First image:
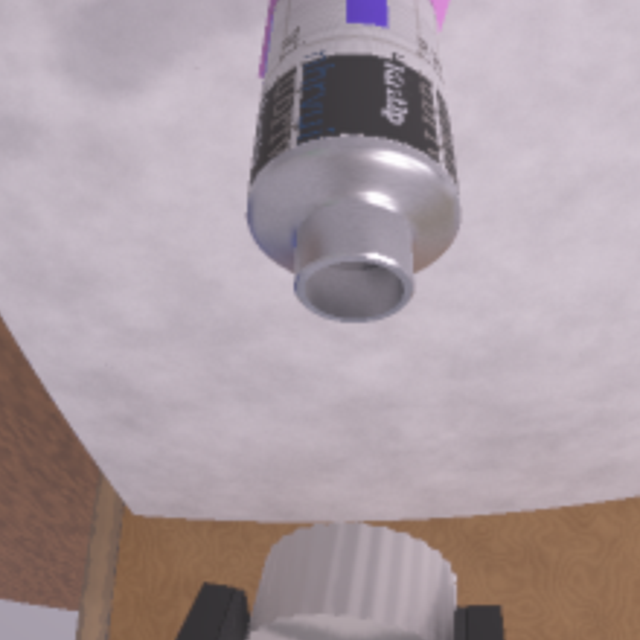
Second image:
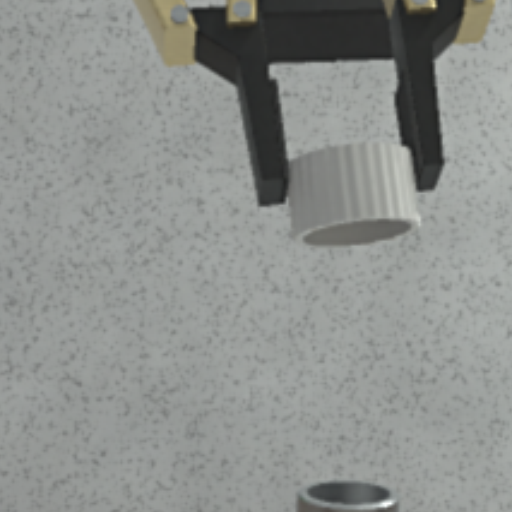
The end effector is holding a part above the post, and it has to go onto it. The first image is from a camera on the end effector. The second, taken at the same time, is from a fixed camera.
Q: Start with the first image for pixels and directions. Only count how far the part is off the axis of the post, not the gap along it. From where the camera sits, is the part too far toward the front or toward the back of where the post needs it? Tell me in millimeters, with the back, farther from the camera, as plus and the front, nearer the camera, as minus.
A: -1.9 mm
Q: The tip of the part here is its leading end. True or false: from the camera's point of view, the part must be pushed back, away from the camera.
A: True
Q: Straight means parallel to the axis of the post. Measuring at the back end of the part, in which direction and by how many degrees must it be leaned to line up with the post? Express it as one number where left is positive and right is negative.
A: -8°
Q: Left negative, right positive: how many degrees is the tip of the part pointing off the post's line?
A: 8°
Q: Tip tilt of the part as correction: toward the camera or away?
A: As correction, the tip should be tilted 20° toward the camera.
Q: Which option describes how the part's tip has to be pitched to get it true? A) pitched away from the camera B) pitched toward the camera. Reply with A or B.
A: B
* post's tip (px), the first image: (354, 291)
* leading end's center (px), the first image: (360, 579)
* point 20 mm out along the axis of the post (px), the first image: (355, 373)
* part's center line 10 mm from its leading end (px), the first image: (353, 627)
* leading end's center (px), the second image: (357, 233)
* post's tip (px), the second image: (348, 492)
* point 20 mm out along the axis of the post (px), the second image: (351, 410)
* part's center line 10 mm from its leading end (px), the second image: (352, 193)
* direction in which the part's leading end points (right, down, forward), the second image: [0.13, 0.96, -0.25]
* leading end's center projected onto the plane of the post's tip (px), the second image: (347, 490)
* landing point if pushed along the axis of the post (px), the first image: (353, 286)
